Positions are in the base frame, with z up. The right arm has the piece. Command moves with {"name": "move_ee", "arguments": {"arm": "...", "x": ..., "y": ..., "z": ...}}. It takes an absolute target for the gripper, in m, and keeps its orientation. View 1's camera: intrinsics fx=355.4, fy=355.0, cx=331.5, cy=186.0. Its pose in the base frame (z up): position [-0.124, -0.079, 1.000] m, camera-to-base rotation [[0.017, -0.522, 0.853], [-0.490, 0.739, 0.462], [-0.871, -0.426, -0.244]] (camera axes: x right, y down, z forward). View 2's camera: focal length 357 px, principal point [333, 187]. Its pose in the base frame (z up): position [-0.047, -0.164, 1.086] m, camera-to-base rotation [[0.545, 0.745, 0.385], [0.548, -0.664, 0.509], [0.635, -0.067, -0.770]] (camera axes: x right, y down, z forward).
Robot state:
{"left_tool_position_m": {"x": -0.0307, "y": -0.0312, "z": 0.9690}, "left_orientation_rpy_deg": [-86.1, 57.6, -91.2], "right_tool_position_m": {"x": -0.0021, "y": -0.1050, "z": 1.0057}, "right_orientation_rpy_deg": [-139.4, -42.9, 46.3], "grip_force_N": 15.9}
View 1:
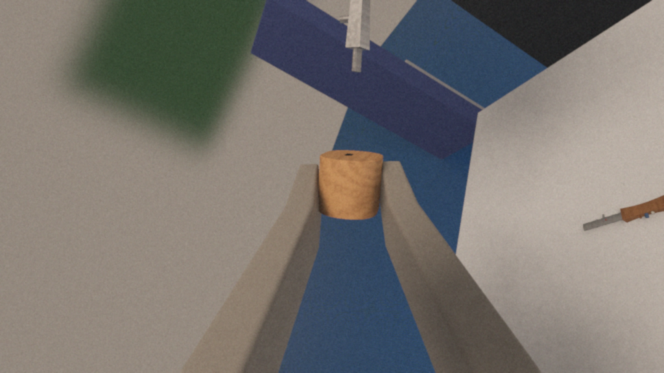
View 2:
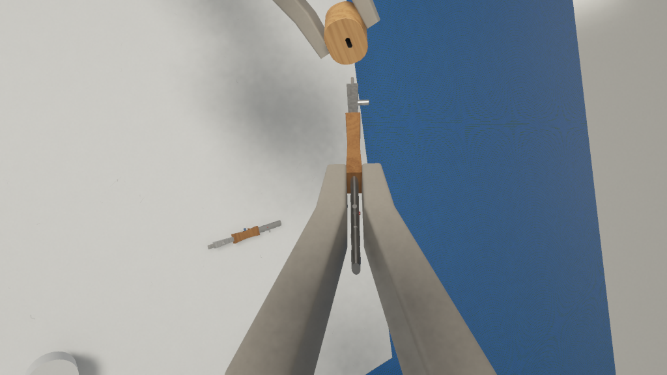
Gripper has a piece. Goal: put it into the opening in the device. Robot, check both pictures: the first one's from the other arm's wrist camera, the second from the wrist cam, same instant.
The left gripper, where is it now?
{"x": -0.0307, "y": -0.0312, "z": 0.9690}

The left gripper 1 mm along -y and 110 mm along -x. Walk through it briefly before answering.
Now at {"x": -0.0307, "y": -0.0312, "z": 0.9690}
Move by {"x": -0.1100, "y": -0.0010, "z": 0.0000}
x: -0.0307 - 0.1100 = -0.1407
y: -0.0312 - 0.0010 = -0.0322
z: 0.9690 + 0.0000 = 0.9690
Answer: {"name": "move_ee", "arguments": {"arm": "left", "x": -0.1407, "y": -0.0322, "z": 0.9690}}
